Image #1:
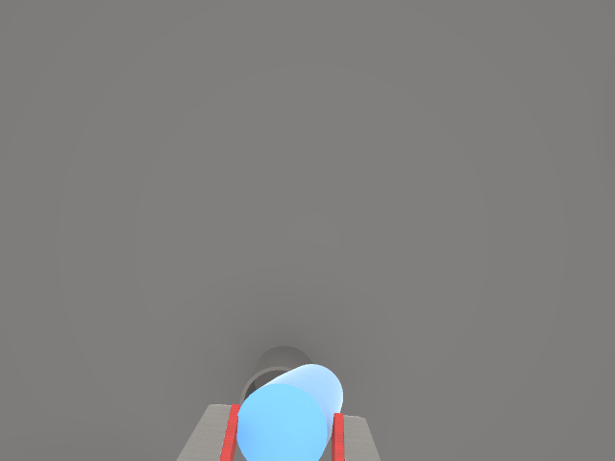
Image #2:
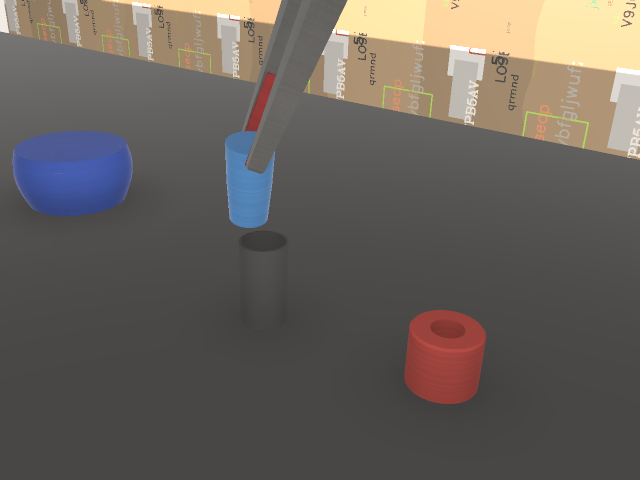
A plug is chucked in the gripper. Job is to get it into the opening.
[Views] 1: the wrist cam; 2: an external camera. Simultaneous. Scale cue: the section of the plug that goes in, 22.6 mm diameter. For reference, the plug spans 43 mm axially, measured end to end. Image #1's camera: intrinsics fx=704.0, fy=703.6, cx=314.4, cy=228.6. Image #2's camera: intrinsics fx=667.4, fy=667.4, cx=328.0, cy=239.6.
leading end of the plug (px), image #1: (312, 395)
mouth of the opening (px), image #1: (278, 405)
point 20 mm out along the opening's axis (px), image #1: (275, 420)
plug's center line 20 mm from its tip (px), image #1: (299, 409)
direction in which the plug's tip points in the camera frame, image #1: [0.18, 0.02, 0.98]
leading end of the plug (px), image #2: (248, 217)
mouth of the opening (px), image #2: (263, 240)
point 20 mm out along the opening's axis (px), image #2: (263, 204)
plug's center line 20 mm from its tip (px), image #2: (249, 183)
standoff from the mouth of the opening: 9 mm
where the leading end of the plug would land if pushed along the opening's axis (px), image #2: (248, 233)
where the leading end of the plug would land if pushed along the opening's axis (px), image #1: (312, 389)
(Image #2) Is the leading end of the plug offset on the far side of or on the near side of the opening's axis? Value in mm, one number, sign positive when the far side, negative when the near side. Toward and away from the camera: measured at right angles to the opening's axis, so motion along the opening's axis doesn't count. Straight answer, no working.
+10
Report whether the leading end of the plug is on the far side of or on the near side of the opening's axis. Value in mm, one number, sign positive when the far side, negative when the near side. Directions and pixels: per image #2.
+10
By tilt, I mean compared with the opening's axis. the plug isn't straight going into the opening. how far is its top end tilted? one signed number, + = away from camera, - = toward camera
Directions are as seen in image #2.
-11°
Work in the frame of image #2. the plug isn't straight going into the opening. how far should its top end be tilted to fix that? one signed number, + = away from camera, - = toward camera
+11°
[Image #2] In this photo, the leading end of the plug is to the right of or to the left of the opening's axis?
left
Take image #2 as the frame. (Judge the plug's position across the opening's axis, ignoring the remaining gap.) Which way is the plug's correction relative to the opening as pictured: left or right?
Right
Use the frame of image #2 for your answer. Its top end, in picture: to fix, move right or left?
left
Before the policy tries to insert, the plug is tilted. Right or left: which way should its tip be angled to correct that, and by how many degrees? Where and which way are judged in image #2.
Right, 2 degrees
